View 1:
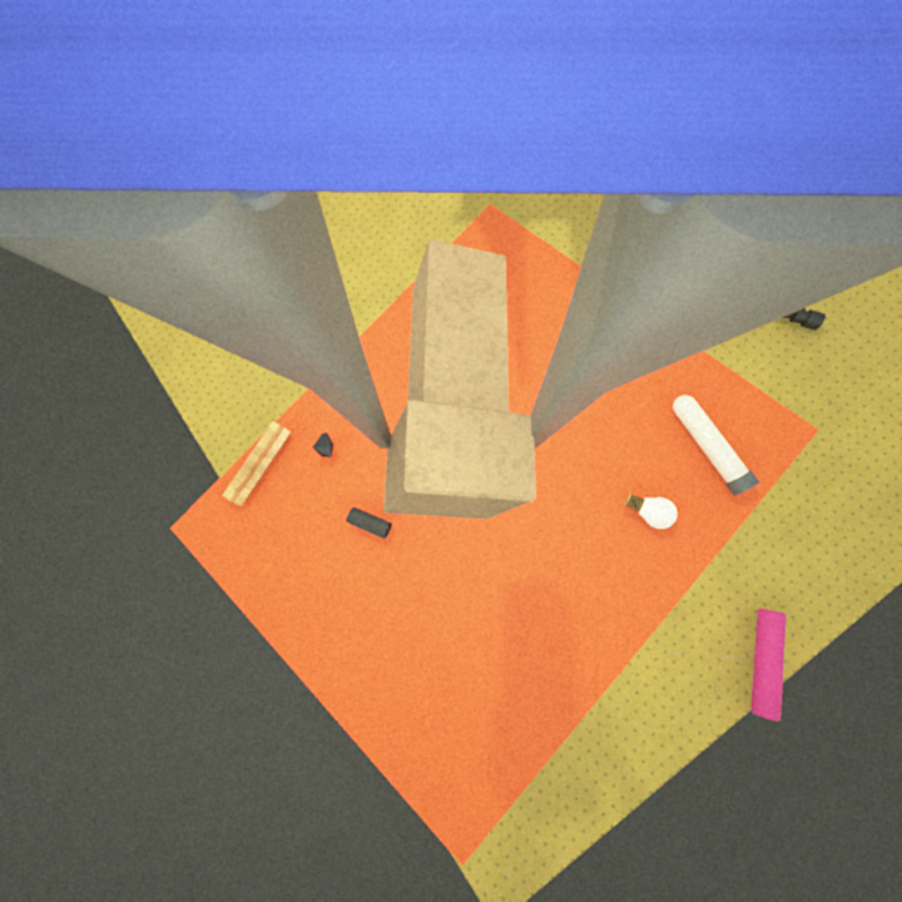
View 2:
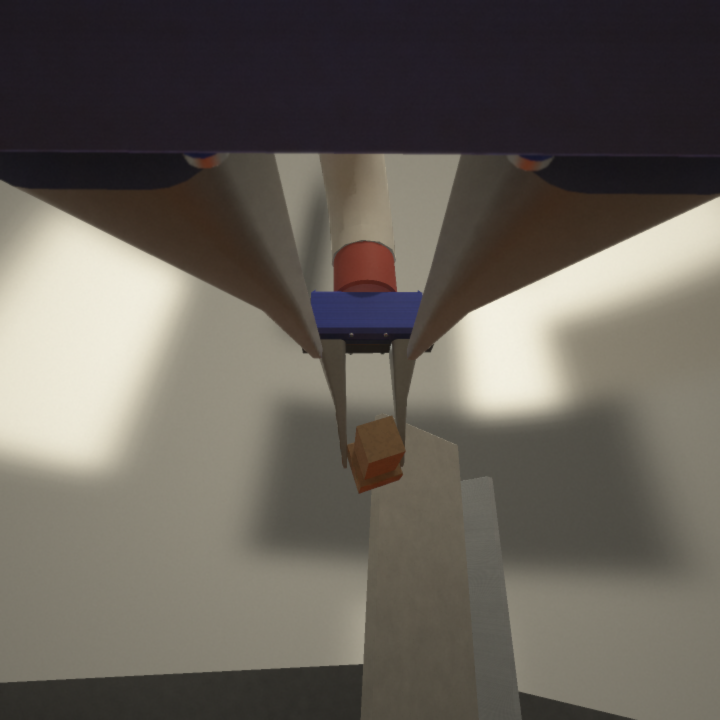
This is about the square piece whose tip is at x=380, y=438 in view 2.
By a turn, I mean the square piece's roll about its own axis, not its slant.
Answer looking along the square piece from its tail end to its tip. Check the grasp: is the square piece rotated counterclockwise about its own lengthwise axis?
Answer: No
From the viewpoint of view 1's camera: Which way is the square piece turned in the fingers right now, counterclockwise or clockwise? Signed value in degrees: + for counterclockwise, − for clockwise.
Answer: -17
